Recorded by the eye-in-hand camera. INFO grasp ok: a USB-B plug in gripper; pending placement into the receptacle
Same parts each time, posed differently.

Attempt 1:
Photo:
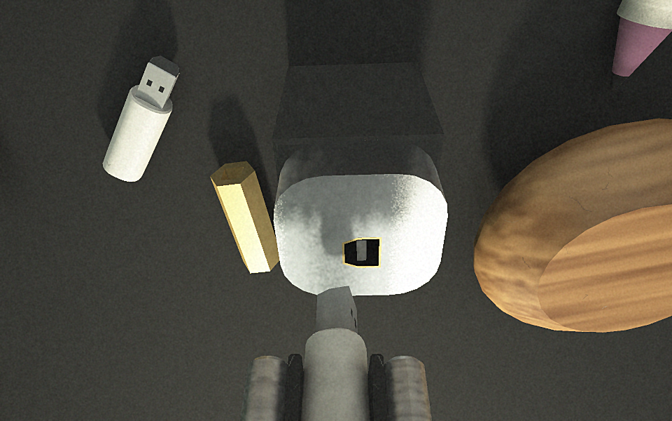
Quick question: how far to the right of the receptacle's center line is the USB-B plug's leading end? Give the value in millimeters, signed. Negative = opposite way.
-5.9
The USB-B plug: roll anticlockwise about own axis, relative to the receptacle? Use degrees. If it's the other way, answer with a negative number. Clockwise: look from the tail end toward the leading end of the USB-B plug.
12
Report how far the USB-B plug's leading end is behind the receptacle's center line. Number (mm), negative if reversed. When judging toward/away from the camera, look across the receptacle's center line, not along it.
5.2
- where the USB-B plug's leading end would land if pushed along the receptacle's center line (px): (336, 269)
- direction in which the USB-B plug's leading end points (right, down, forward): [0.01, -0.62, 0.78]

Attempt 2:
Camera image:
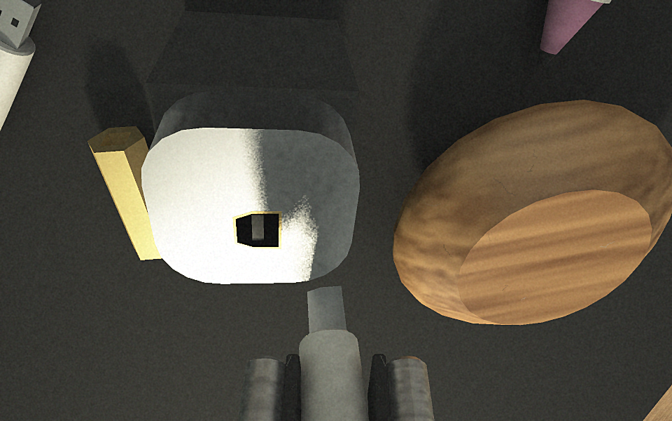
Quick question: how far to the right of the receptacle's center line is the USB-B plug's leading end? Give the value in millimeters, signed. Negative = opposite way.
12.9
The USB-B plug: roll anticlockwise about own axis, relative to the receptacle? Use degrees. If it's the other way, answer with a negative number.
5
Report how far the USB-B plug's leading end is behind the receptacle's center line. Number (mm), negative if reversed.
20.3
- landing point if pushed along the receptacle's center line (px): (324, 297)
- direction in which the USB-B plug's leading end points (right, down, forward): [-0.09, -0.65, 0.76]

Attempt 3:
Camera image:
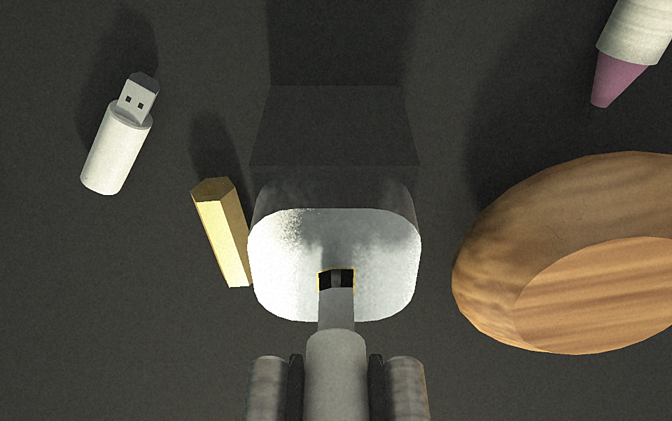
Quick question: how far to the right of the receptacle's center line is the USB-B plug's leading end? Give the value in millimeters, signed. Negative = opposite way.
0.0
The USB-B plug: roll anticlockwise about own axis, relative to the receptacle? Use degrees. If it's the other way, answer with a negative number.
0
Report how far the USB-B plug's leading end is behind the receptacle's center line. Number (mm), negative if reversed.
0.0
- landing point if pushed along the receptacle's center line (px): (335, 281)
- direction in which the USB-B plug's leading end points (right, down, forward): [0.00, -0.63, 0.77]

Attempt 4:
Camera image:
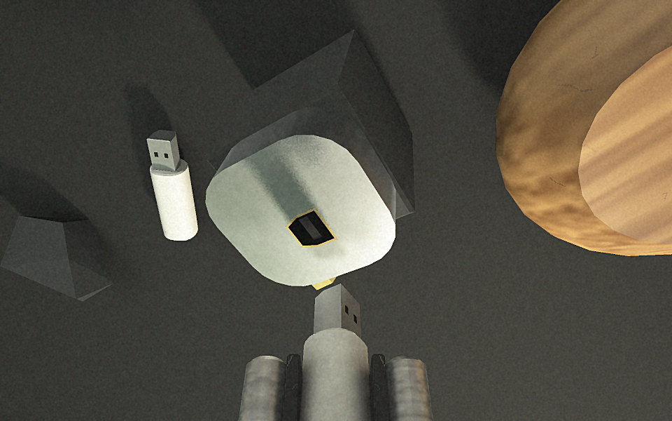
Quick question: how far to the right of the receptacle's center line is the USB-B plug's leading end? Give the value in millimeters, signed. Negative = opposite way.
8.7
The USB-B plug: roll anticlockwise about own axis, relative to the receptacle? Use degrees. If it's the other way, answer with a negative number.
0
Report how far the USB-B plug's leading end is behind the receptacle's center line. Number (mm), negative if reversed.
9.9
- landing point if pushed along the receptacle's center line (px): (340, 269)
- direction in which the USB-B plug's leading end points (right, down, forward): [0.00, -0.63, 0.77]

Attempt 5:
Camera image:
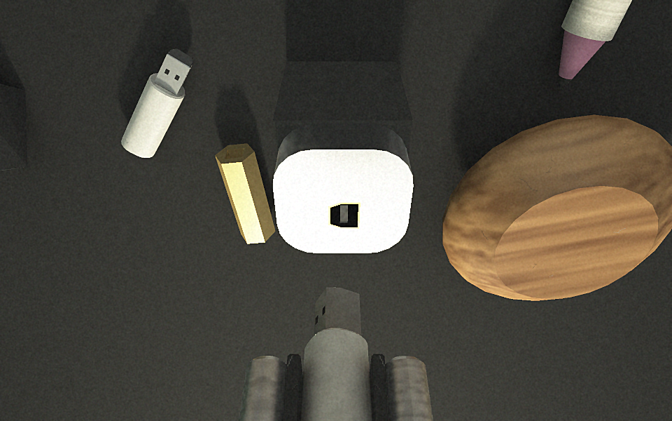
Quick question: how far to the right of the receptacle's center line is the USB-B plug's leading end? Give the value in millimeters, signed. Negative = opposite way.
-2.2
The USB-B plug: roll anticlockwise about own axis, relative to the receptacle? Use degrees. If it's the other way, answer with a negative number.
-26
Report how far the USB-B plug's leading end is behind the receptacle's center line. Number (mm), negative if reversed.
-3.0
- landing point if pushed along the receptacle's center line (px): (335, 207)
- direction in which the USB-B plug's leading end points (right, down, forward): [0.00, -0.63, 0.77]

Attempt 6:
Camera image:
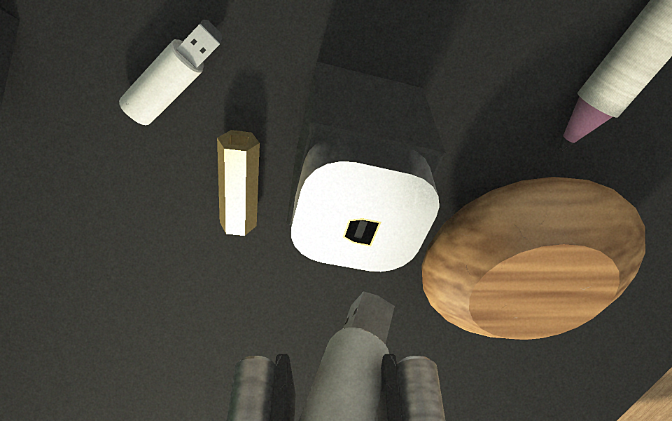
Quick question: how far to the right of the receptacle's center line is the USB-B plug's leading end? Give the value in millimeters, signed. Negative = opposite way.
1.3
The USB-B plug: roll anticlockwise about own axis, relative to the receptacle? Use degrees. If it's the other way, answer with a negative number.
-13
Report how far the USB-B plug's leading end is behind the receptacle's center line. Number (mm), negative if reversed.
-4.2
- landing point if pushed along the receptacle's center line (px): (364, 219)
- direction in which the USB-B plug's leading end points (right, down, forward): [0.28, -0.53, 0.80]

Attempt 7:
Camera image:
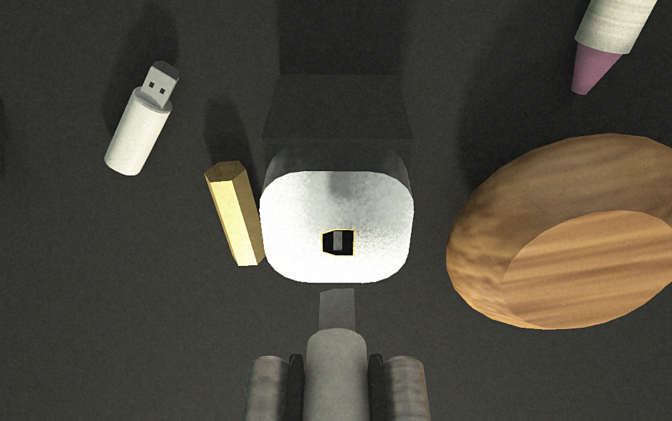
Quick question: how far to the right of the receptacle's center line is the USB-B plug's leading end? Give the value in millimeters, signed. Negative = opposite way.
-0.1
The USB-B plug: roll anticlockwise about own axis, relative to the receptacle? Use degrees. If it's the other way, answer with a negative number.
0
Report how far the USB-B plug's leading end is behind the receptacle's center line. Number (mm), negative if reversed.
-0.2
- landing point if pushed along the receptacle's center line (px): (337, 242)
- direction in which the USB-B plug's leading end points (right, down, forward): [0.01, -0.61, 0.79]

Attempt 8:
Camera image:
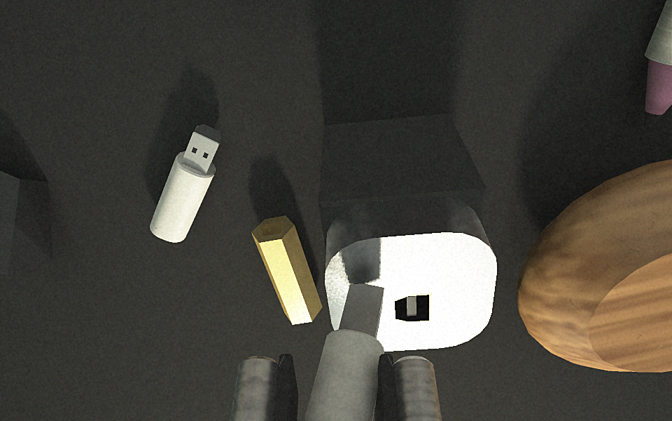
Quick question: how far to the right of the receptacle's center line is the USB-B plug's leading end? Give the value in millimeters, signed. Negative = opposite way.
-9.6
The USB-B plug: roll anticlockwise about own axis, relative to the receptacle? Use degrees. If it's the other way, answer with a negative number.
-6
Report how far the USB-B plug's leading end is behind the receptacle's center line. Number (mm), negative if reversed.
-9.2
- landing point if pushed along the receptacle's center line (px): (366, 284)
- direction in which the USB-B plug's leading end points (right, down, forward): [0.23, -0.72, 0.66]
